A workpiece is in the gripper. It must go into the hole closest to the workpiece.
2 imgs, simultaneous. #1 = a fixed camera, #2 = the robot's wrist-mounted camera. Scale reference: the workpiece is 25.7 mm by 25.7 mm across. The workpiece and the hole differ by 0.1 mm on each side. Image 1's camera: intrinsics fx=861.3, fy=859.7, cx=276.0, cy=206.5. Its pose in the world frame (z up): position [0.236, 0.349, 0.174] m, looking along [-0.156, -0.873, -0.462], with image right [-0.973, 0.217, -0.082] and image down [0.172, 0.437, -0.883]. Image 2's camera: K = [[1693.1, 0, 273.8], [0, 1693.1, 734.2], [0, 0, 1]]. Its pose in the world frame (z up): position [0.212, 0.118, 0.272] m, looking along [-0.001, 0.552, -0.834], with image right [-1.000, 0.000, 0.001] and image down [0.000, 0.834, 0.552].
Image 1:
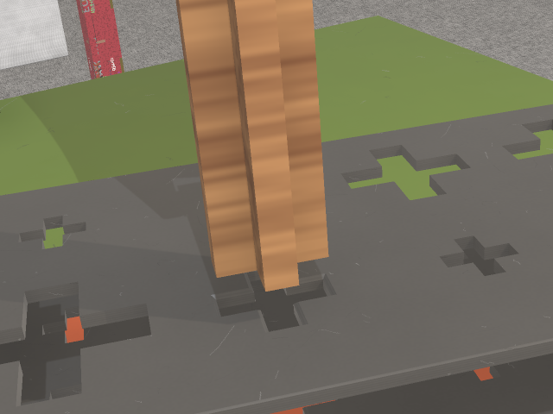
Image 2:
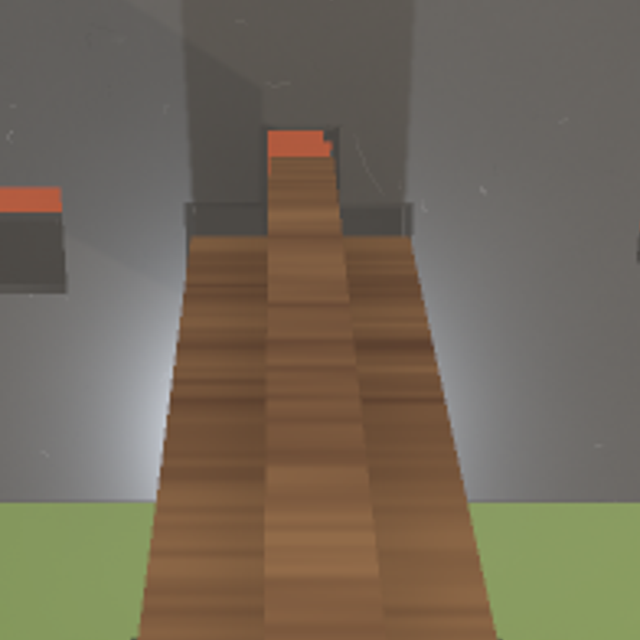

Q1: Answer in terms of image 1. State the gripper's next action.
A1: It's lined up and straight, so push it straight in.

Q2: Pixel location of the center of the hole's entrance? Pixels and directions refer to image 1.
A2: x=273, y=294

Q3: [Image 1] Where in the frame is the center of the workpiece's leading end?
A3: x=269, y=259

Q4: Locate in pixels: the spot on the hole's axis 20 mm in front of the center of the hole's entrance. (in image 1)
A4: x=265, y=219

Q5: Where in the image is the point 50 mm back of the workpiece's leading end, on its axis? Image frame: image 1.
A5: x=248, y=46

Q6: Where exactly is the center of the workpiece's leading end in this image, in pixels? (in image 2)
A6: x=300, y=267

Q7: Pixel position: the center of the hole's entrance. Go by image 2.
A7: x=298, y=241

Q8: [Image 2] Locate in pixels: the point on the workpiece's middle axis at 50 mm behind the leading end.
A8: x=307, y=438

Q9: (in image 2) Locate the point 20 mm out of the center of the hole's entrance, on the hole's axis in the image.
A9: x=301, y=296

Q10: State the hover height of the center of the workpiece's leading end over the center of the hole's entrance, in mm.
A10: 9.7 mm

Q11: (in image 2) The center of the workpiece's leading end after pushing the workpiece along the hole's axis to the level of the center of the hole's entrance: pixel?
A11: x=299, y=241

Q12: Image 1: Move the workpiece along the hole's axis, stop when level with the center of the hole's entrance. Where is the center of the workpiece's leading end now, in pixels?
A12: x=273, y=294
